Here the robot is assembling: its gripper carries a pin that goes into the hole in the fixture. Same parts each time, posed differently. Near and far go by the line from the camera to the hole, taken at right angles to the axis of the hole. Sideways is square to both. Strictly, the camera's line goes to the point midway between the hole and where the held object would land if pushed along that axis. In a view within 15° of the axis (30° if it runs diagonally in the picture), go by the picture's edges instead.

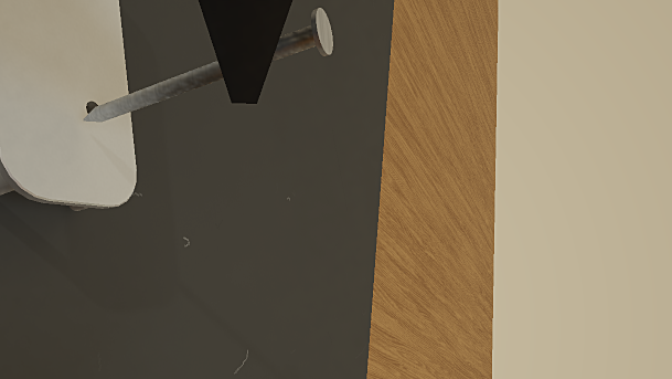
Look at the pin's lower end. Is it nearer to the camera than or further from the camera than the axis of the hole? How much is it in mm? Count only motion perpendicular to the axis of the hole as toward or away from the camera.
6.4 mm nearer
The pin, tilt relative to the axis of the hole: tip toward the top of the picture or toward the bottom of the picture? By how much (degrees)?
2 deg up
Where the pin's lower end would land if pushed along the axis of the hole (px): (79, 122)

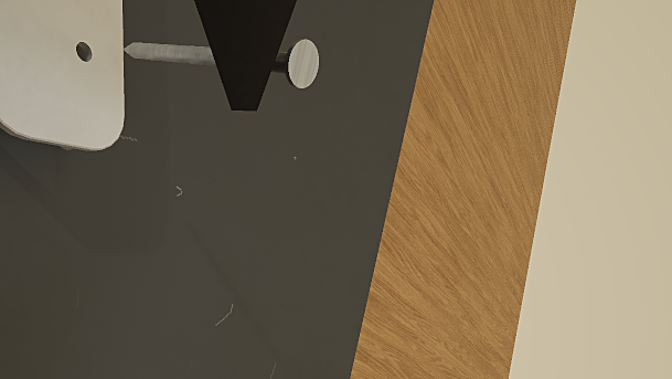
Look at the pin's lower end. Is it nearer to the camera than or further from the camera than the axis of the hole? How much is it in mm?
5.5 mm further
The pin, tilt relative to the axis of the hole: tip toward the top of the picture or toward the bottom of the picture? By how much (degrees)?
10 deg up
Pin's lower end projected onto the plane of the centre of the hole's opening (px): (103, 57)

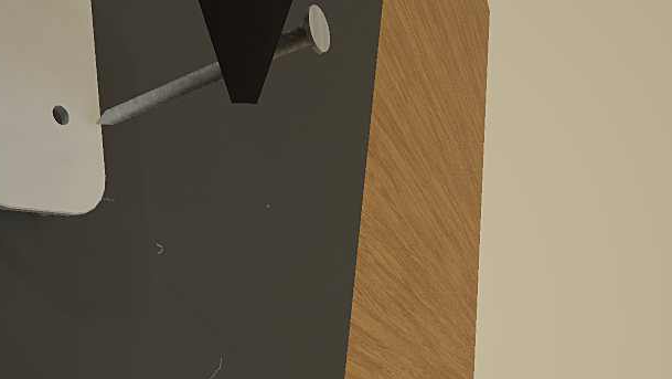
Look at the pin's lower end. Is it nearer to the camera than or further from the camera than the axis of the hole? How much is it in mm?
5.0 mm further
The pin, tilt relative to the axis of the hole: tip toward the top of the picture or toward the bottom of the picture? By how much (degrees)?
2 deg down
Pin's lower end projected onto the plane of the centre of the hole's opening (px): (83, 128)

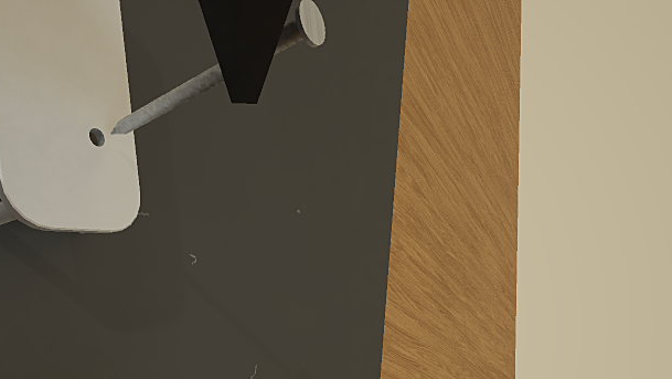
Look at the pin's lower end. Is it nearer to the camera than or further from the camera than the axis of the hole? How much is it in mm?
3.0 mm further
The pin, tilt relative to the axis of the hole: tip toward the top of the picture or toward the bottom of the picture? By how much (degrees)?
3 deg down
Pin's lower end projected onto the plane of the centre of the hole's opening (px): (105, 135)
